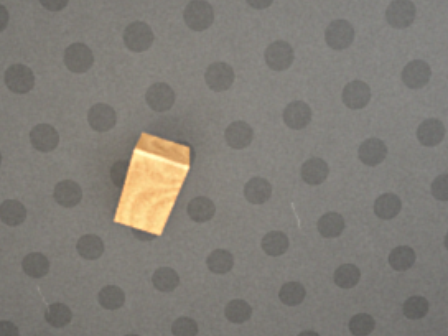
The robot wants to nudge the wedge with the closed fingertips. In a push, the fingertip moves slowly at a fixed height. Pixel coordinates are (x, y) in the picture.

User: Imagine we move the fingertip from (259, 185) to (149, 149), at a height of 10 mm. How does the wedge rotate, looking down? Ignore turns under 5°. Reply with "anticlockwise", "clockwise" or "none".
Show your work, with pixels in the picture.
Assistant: In the picture, it goes mostly left.
The center of mass is at (154, 178).
The push's line passes above the center of mass.
Pushing left, above the center of mass, turns it counterclockwise.
Answer: anticlockwise
